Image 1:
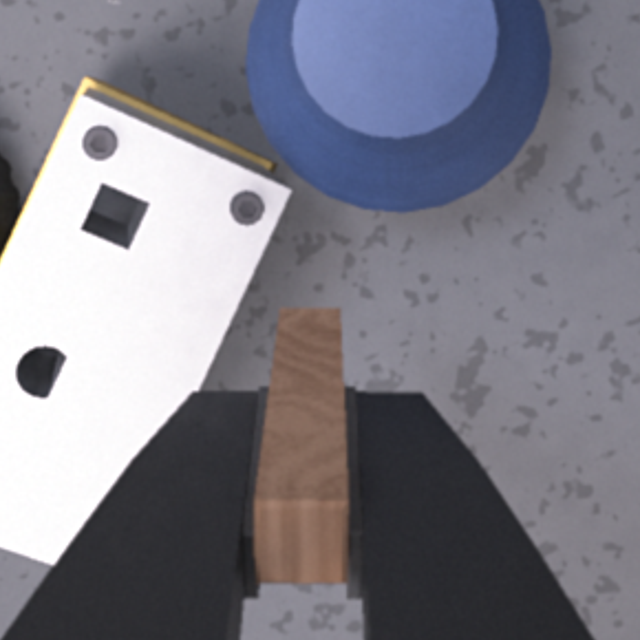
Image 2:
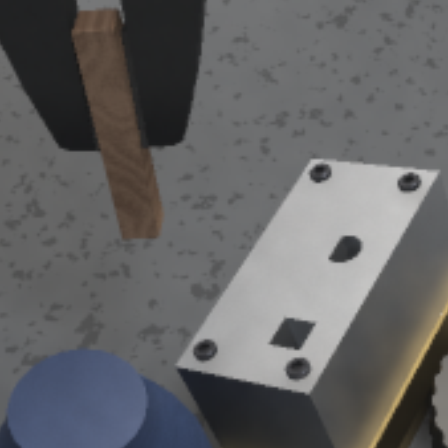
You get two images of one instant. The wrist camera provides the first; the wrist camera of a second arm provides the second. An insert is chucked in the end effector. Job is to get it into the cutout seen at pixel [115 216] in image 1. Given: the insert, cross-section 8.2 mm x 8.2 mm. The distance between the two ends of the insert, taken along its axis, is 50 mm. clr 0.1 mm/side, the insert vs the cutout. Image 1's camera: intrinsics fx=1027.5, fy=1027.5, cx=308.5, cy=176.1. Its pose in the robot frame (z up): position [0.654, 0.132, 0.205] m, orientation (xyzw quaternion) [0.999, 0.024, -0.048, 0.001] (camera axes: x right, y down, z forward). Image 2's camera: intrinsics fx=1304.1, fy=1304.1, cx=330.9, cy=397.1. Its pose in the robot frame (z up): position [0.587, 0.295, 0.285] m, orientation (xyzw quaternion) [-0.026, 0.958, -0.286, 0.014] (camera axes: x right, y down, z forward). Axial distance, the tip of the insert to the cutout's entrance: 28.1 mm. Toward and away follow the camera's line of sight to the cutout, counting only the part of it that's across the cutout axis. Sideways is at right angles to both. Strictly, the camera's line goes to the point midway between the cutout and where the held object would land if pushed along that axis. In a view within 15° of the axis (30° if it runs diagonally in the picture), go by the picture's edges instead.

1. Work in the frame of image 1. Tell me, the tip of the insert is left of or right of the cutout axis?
Right

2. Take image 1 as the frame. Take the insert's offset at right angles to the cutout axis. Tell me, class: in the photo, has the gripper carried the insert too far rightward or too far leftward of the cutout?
It has carried it too far rightward.

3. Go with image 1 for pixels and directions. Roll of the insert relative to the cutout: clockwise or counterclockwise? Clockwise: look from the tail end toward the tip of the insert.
Counterclockwise

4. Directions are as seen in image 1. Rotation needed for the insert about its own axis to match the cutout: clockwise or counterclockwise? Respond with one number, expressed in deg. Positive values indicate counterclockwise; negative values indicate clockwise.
-26.0

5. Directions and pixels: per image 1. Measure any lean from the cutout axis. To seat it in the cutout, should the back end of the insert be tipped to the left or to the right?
right

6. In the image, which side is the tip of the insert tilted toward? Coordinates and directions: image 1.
Right

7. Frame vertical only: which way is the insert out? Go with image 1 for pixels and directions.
Toward the bottom

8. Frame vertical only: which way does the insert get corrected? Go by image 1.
Toward the top

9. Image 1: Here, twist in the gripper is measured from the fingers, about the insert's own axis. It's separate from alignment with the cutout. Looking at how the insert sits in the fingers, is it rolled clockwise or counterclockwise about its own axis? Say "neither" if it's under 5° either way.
neither

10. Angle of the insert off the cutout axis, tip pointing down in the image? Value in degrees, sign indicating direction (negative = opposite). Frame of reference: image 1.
-5.1
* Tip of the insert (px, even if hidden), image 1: (310, 334)
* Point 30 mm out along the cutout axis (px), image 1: (113, 255)
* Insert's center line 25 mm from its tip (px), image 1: (306, 416)
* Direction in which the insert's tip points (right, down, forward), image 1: [0.02, -0.22, 0.98]
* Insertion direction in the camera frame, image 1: [-0.18, -0.13, 0.98]
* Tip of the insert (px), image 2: (143, 228)
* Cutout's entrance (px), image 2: (292, 333)
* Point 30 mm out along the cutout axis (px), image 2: (248, 237)
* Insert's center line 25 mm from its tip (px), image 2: (121, 131)
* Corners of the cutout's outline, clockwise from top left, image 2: (285, 317), (316, 322), (299, 350), (268, 344)
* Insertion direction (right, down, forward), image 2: [0.28, 0.63, 0.72]
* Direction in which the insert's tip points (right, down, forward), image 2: [0.09, 0.71, 0.69]
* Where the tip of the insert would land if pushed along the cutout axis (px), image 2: (189, 315)
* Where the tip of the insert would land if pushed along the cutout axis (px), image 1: (279, 286)
